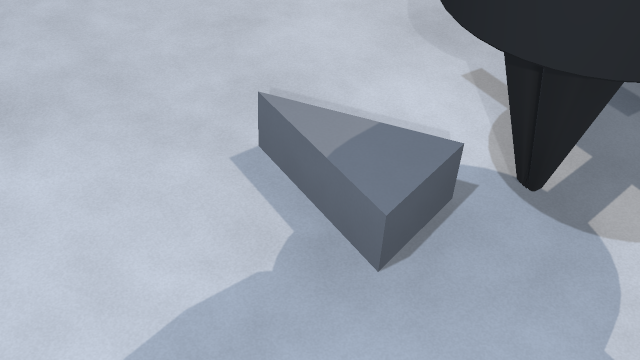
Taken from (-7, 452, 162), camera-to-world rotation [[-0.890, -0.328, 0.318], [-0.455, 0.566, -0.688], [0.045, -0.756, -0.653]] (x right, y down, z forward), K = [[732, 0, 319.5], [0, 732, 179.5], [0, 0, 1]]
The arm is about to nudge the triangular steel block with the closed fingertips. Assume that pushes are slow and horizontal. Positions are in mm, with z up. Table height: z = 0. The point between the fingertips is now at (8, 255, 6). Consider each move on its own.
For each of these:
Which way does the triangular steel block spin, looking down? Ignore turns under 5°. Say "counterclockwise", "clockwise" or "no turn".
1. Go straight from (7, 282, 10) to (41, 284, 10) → no turn
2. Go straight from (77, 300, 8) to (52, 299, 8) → counterclockwise
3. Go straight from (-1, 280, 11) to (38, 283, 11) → no turn
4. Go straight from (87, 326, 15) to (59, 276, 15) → clockwise
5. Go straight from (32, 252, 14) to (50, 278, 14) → clockwise
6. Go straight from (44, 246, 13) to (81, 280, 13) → counterclockwise
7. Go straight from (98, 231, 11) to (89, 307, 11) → counterclockwise
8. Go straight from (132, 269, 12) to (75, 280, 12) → no turn
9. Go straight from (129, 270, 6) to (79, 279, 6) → no turn
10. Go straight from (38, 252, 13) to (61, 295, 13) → clockwise
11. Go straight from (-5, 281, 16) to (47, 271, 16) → counterclockwise
